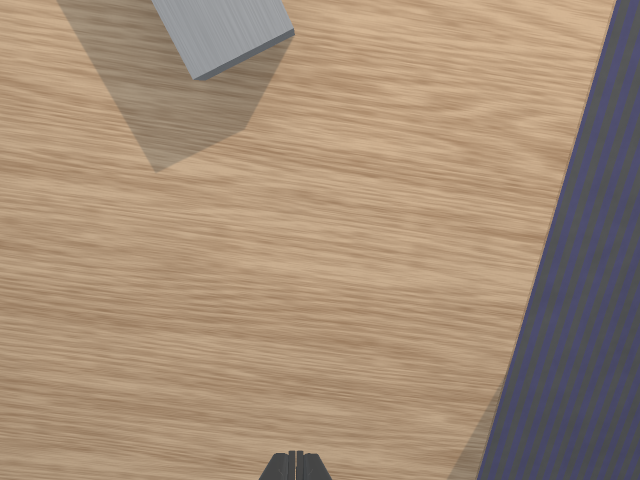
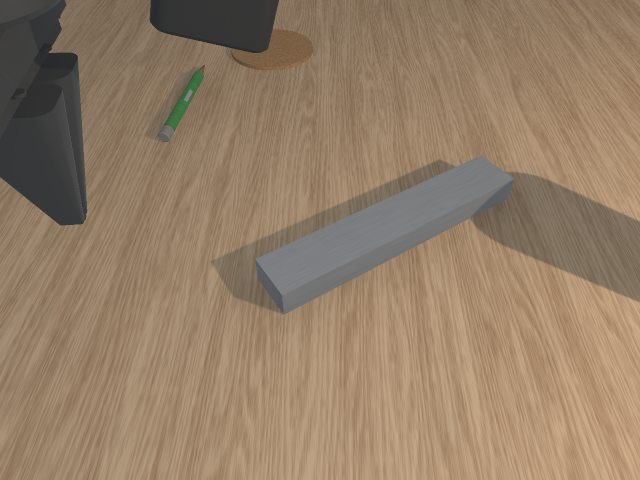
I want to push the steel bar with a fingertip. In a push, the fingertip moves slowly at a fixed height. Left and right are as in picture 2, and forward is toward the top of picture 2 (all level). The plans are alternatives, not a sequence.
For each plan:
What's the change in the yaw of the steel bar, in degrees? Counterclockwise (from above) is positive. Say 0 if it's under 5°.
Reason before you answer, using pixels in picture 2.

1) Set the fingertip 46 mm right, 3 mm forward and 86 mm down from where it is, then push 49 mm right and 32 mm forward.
Center of mass: [393, 226]
Path: [202, 318] to [286, 277]
Looking along the push, its line passes 1 mm left of the center of mass.
That leaves almost no lever to turn it.
Answer: 0

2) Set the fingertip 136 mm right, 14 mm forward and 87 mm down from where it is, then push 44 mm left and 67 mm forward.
Center of mass: [393, 226]
Path: [350, 304] to [285, 227]
Looking along the push, its line passes 65 mm left of the center of mass.
Pushing on the left turns it clockwise.
Answer: -31

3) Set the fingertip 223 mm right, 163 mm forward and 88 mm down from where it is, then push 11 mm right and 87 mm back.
Center of mass: [393, 226]
Path: [448, 158] to [485, 234]
Looking along the push, its line passes 63 mm left of the center of mass.
Pushing on the left turns it clockwise.
Answer: -32

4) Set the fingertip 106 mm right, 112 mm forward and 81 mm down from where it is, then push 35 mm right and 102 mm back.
Center of mass: [393, 226]
Path: [305, 192] to [360, 304]
Looking along the push, its line passes 50 mm right of the center of mass.
Pushing on the right turns it counterclockwise.
Answer: 32

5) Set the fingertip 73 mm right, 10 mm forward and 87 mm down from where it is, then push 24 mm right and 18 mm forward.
Center of mass: [393, 226]
Path: [248, 309] to [289, 286]
The line of the push goes through the center of mass.
That leaves almost no lever to turn it.
Answer: 0

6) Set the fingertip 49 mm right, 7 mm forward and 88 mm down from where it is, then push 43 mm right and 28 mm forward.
Center of mass: [393, 226]
Path: [208, 314] to [281, 278]
Looking along the push, its line passes 3 mm left of the center of mass.
That leaves almost no lever to turn it.
Answer: 0
